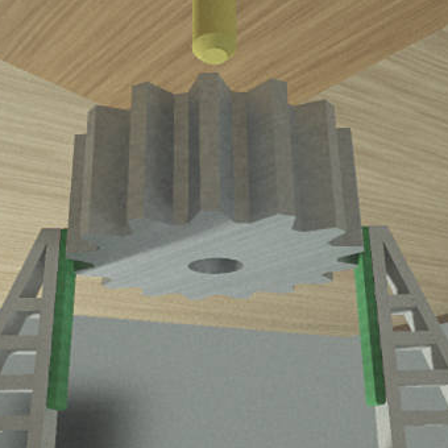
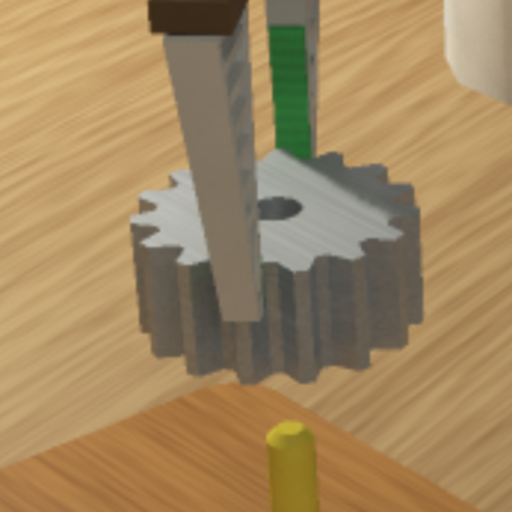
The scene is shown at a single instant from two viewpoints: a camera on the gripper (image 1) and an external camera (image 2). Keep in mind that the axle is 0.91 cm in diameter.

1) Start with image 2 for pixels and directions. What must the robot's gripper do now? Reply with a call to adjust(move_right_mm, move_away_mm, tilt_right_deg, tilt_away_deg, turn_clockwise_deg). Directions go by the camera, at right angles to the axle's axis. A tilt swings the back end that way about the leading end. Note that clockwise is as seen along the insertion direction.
adjust(-0.1, -0.3, 0, 0, 0)
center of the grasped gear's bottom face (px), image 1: (213, 156)
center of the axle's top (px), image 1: (214, 56)
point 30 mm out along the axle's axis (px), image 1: (215, 193)
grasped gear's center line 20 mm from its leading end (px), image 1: (215, 257)
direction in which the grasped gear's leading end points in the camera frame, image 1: [-0.02, -0.95, 0.32]
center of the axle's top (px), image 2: (289, 427)
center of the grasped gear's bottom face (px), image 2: (282, 317)
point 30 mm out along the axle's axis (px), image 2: (279, 280)
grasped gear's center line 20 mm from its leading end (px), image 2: (275, 217)
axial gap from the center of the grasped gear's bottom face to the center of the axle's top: 22.5 mm
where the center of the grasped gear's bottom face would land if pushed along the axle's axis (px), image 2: (290, 426)
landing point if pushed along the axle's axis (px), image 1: (213, 56)
